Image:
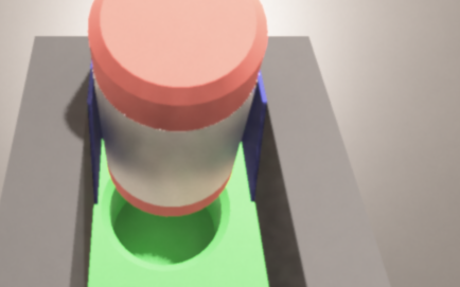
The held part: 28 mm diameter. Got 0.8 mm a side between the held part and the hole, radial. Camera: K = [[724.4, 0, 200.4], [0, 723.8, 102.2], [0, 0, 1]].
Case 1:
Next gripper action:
It's lined up and straight, so push it straight in.
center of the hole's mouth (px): (165, 206)
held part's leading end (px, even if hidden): (170, 158)
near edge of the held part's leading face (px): (166, 210)
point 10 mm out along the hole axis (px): (166, 193)
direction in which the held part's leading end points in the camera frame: [-0.06, 0.46, 0.89]
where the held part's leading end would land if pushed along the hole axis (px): (167, 206)
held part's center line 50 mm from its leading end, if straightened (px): (178, 35)
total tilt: 0.4 deg
